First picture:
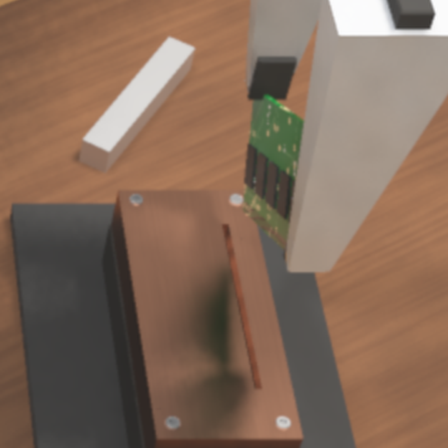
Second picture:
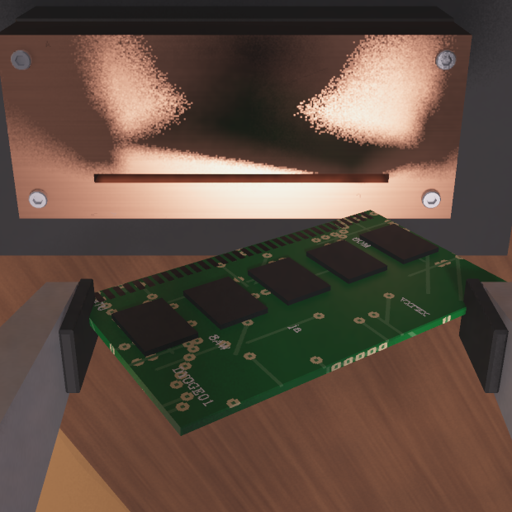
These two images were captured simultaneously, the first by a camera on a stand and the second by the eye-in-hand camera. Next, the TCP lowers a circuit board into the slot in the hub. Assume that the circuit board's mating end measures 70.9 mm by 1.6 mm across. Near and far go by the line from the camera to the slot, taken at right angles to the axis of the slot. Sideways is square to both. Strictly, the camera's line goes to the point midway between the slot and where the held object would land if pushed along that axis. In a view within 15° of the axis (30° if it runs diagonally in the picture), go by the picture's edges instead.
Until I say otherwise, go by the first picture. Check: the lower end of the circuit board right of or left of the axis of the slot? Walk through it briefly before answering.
Leading end at (272, 236), slot at (241, 303)
Gap along the axis ≈ 32.4 mm
Pushed straight in, it lands at (251, 304)
Its miss has a component of 10.0 px right
Scale that way ≈ 3.13 px/mm
Offset = 10.0 / 3.13 = 3.2 mm
Final answer: Right
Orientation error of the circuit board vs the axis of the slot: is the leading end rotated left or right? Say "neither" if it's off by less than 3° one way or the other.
Right
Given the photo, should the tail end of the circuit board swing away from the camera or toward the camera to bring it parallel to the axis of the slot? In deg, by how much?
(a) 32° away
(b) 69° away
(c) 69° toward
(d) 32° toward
d
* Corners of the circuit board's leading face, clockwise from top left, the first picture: (243, 212), (248, 212), (303, 264), (298, 264)
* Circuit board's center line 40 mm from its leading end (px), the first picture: (284, 110)
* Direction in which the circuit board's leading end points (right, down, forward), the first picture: [-0.01, 0.95, 0.31]
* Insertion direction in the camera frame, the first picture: [0.00, 0.62, 0.78]
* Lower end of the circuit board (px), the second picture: (238, 252)
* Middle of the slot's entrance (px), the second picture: (241, 178)
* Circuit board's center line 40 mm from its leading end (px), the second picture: (369, 348)
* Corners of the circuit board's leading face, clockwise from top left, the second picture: (80, 295), (365, 210), (364, 217), (81, 303)
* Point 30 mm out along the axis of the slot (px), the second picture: (240, 232)
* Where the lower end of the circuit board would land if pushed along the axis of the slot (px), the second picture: (240, 190)
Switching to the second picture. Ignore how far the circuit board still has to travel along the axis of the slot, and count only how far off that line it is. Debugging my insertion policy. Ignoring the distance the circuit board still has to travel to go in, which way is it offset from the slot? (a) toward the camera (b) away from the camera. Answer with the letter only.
b
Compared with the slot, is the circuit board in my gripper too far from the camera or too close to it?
It's too far from the camera.
